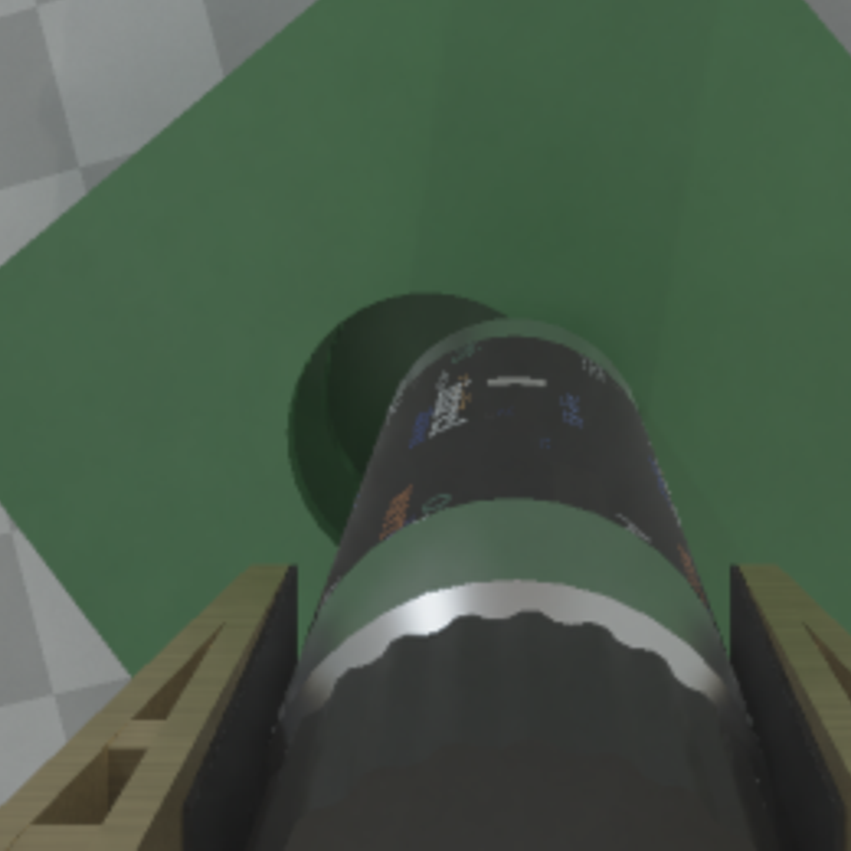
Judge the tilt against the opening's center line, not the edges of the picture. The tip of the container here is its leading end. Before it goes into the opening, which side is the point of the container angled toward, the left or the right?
It's angled toward the left.

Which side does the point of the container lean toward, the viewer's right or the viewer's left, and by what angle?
The viewer's left, 4.8°

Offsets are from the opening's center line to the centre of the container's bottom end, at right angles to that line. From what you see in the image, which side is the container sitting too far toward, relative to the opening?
The right

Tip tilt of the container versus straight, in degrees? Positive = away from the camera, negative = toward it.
+2.0°

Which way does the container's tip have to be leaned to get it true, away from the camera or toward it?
Toward

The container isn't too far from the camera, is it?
No, it isn't.

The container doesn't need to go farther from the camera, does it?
Yes, it does.

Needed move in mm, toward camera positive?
-4.6 mm
